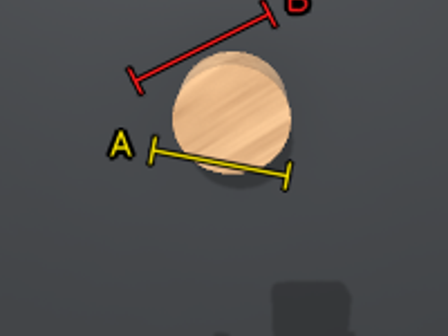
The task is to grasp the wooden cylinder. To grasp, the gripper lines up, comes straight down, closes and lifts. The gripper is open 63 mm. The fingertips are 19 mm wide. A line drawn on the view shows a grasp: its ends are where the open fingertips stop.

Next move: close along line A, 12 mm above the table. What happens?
It slips out as the fingers close.
